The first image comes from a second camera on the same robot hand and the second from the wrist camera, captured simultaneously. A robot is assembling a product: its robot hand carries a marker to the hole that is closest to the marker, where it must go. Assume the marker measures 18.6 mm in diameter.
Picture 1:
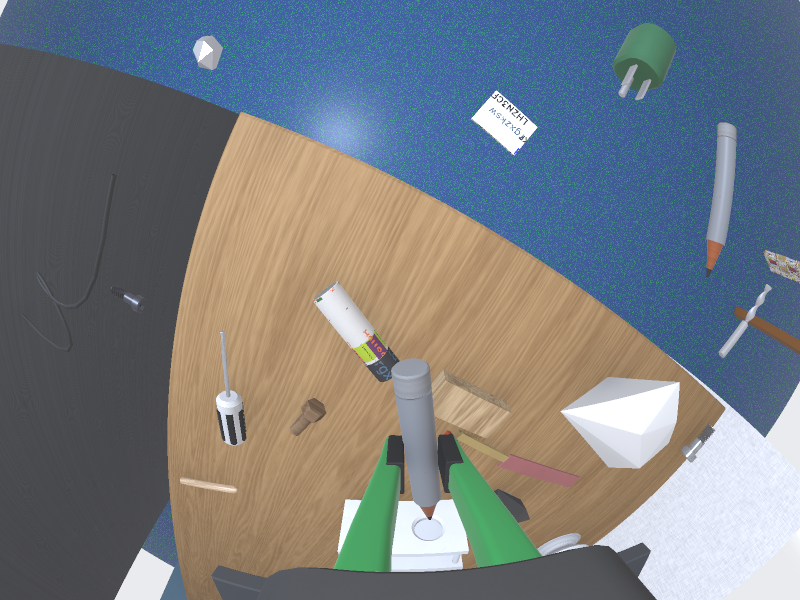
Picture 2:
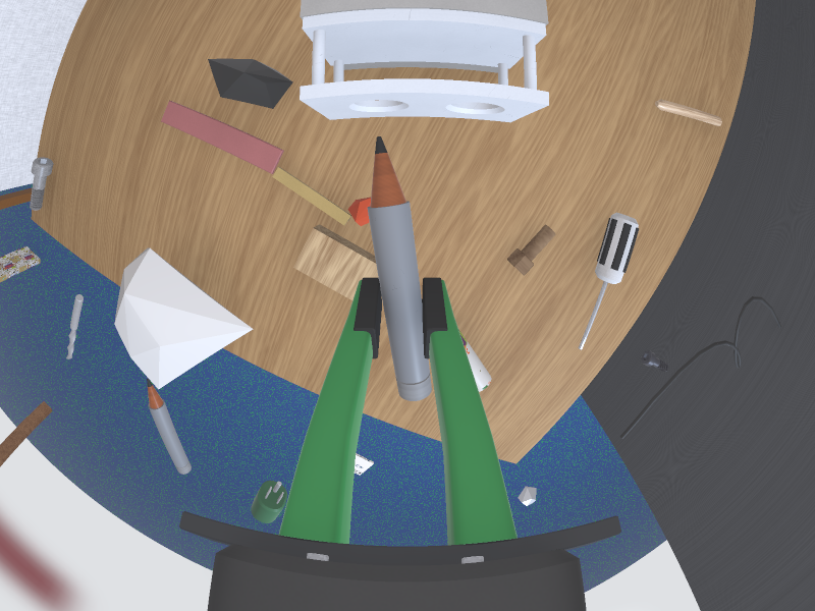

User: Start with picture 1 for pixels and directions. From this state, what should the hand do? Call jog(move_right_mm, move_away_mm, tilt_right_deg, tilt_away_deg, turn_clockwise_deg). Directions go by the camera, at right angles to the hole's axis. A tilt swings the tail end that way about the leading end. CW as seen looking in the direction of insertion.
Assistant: jog(-0.1, 0.7, 7, 0, 0)
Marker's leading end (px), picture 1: (429, 519)
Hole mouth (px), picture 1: (428, 527)
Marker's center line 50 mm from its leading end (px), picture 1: (424, 478)
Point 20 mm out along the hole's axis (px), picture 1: (430, 514)
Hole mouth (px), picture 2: (378, 106)
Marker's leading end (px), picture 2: (378, 136)
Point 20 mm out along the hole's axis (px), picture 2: (379, 150)
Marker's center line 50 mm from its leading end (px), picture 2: (394, 247)
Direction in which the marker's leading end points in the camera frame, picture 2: [-0.12, -0.91, -0.40]
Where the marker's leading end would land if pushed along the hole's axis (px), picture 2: (378, 106)
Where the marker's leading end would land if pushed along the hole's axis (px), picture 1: (428, 528)
